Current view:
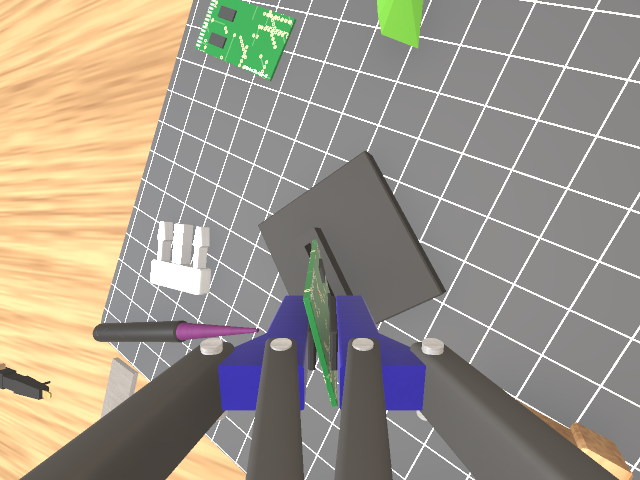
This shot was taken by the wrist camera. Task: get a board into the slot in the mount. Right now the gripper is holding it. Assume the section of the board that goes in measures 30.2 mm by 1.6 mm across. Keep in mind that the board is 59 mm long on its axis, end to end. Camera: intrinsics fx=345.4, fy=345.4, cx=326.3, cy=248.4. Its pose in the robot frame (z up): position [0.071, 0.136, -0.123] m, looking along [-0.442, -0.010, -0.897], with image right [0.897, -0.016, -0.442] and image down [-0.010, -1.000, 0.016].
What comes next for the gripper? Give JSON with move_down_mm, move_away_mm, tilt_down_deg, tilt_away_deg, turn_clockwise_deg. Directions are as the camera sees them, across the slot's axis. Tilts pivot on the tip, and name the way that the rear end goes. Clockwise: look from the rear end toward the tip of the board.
{"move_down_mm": 1.1, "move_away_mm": 3.1, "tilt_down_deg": -19, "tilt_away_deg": 23, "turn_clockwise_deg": -19}

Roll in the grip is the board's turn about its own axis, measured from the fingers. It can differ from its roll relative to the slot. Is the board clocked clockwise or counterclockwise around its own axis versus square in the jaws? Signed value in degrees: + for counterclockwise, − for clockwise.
13

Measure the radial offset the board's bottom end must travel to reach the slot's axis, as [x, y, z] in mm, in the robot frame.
[-2.8, -1.6, 0.0]

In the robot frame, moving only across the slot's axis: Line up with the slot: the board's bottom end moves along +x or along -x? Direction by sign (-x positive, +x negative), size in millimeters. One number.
2.8

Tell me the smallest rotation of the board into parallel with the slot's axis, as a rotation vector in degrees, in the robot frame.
[-15, -25, 0]
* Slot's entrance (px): (322, 277)
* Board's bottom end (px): (323, 275)
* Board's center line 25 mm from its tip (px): (322, 299)
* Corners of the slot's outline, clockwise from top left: (304, 246), (310, 242), (342, 310), (336, 314)
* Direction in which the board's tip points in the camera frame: [0.00, -0.26, 0.97]
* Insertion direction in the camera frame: [0.44, -0.02, 0.90]
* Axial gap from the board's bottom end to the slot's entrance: 4.9 mm
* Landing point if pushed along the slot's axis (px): (328, 274)
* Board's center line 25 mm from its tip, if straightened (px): (290, 281)
